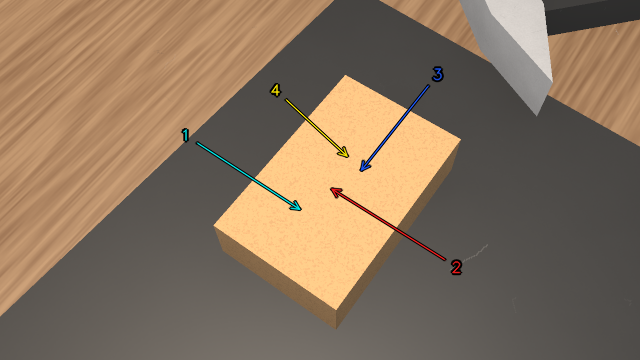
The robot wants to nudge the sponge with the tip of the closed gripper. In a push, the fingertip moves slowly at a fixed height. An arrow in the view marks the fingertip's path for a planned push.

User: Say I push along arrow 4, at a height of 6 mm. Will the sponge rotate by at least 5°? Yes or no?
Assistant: Yes
